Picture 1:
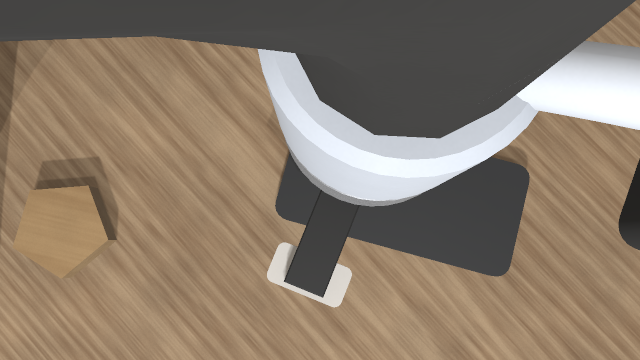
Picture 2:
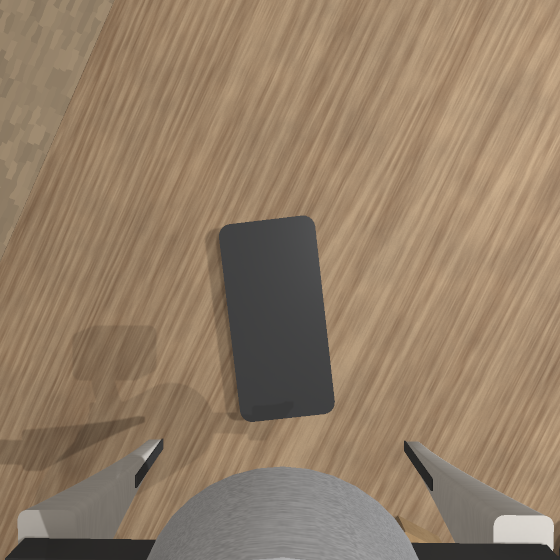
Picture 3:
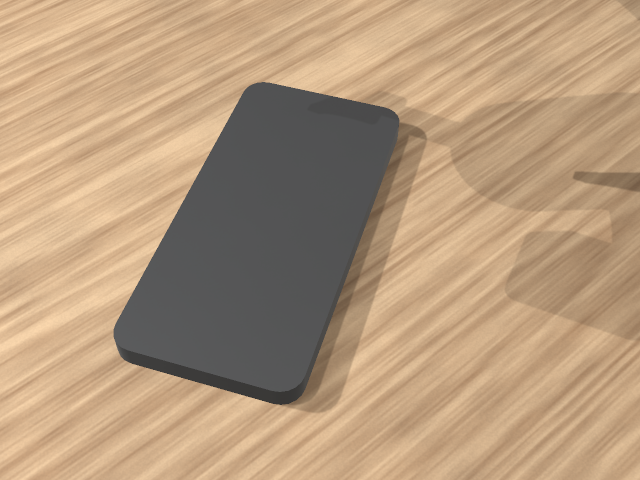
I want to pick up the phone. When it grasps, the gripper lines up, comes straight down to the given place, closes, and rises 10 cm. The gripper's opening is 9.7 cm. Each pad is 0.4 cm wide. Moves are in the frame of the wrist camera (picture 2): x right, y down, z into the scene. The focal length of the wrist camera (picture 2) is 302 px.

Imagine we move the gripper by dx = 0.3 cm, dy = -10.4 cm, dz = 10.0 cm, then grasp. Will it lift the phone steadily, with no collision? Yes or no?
No
